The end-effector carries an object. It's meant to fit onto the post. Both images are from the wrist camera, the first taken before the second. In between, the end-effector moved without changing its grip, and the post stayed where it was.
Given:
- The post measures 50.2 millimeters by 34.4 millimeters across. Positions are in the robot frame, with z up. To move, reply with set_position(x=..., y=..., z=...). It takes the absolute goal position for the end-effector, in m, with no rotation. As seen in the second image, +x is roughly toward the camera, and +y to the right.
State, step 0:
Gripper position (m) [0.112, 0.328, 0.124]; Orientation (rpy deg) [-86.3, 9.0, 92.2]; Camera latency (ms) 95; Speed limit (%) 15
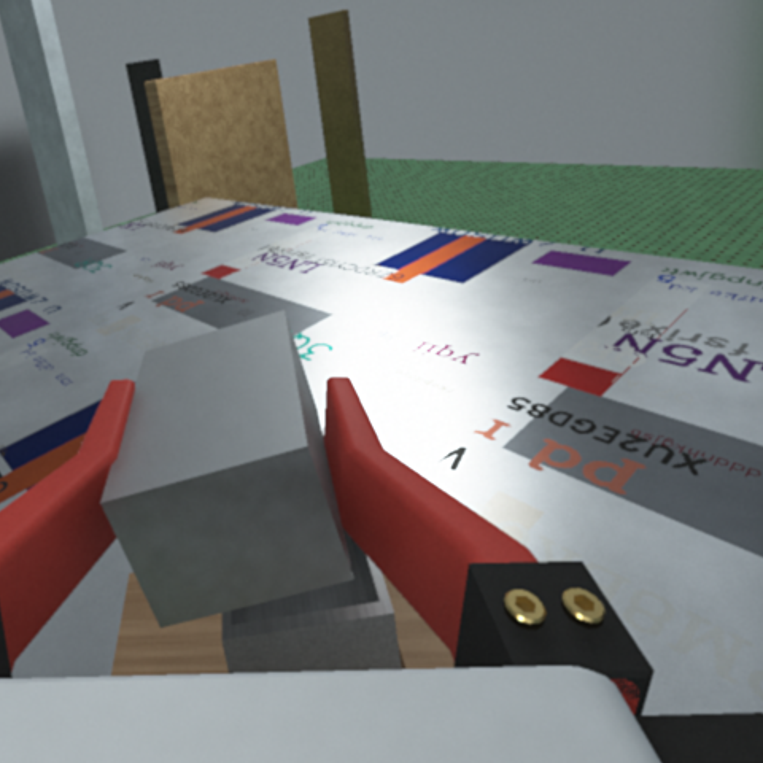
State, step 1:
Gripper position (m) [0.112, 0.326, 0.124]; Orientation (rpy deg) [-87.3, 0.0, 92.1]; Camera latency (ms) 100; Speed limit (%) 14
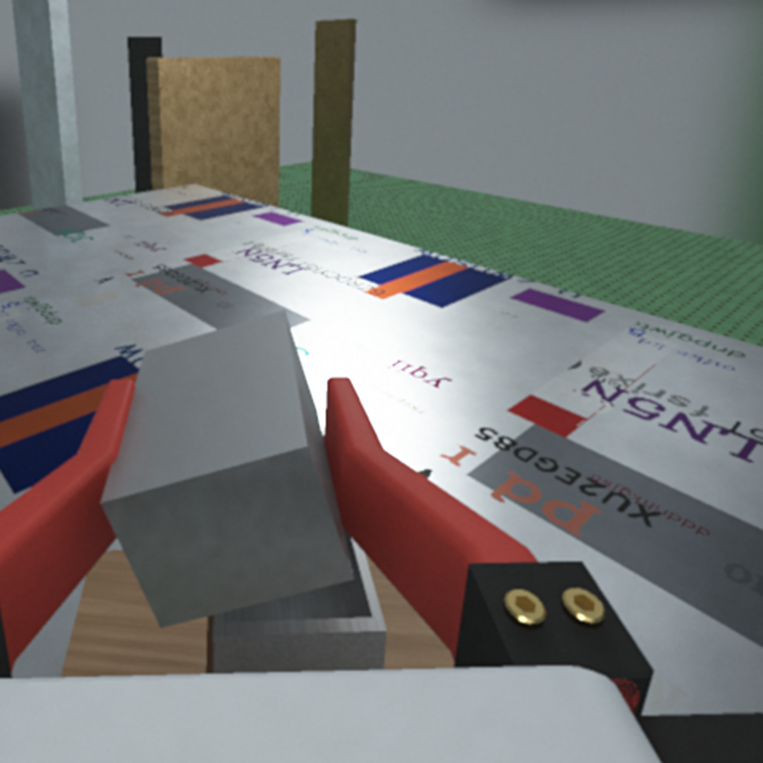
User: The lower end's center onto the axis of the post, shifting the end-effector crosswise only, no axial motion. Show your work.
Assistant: Now at [0.112, 0.326, 0.124]
Move by [0.000, 0.008, 0.000]
x: 0.112 + 0.000 = 0.112
y: 0.326 + 0.008 = 0.334
z: 0.124 + 0.000 = 0.124
Answer: set_position(x=0.112, y=0.334, z=0.124)
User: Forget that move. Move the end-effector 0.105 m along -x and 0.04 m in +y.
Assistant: set_position(x=0.007, y=0.366, z=0.124)
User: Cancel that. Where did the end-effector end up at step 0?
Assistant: [0.112, 0.328, 0.124]
